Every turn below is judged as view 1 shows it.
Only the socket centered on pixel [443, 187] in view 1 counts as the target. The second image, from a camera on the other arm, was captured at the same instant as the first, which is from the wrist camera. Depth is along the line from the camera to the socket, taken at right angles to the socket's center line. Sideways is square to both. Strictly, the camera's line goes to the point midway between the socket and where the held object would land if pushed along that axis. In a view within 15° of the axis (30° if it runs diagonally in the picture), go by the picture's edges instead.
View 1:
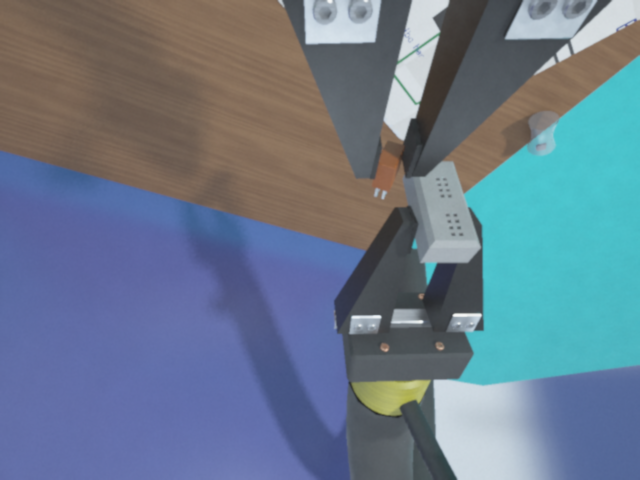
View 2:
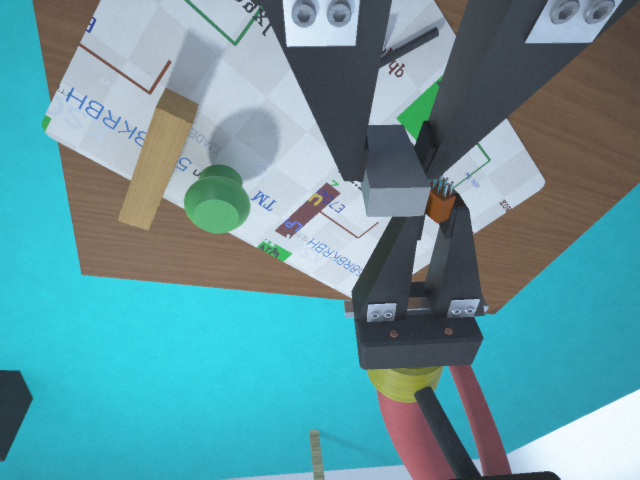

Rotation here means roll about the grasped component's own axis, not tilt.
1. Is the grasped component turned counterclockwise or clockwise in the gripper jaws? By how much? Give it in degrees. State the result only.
clockwise, 26°
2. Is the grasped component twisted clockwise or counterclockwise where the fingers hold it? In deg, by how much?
clockwise, 26°
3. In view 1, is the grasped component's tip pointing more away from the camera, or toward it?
away
